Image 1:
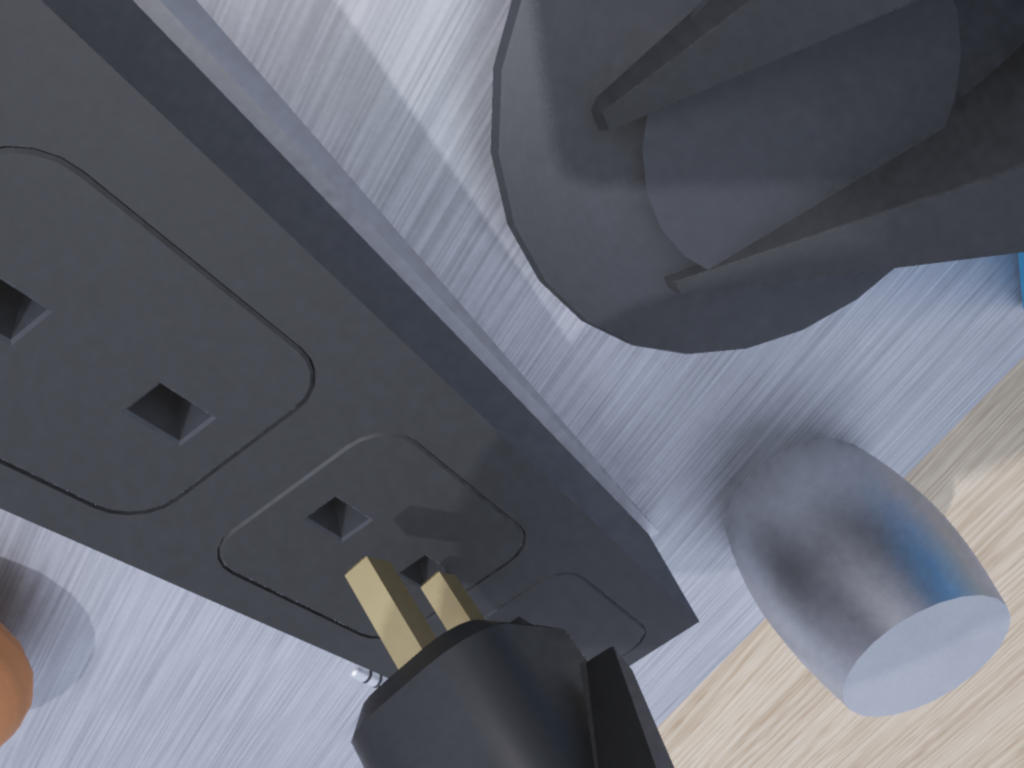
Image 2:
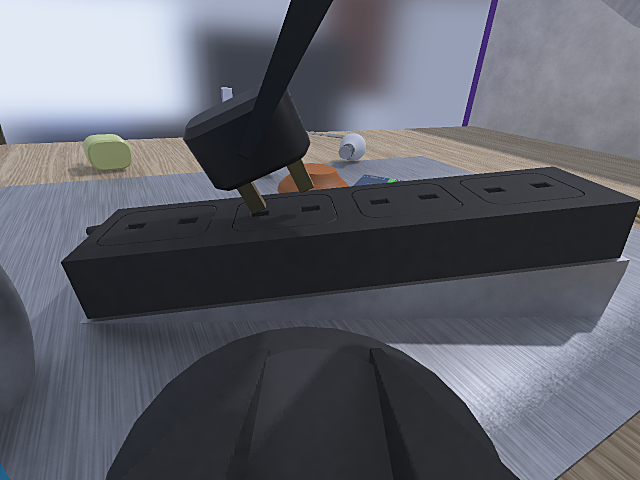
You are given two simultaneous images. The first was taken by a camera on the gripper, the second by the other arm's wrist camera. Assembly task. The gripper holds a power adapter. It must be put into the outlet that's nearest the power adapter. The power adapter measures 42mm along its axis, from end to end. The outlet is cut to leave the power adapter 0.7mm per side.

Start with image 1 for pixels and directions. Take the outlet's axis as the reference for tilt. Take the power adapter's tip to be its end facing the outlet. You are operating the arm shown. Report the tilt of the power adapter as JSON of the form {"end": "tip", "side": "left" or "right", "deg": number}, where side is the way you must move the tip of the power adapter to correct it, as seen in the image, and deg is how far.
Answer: {"end": "tip", "side": "right", "deg": 16}

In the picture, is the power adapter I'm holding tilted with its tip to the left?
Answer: Yes

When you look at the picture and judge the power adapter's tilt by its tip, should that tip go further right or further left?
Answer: The tip should go further right.

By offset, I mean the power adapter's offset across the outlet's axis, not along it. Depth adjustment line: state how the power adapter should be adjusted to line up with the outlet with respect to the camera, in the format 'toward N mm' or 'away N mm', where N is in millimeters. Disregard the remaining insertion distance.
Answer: away 0.9 mm

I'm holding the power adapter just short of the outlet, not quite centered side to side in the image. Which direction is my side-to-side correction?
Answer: Leftward.

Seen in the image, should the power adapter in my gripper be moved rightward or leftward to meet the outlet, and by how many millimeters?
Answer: Leftward, 1.9 mm

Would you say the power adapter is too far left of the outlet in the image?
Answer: No

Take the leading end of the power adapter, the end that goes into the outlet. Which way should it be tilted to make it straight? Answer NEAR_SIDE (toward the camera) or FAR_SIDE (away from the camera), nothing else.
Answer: FAR_SIDE

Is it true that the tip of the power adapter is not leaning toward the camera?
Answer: No
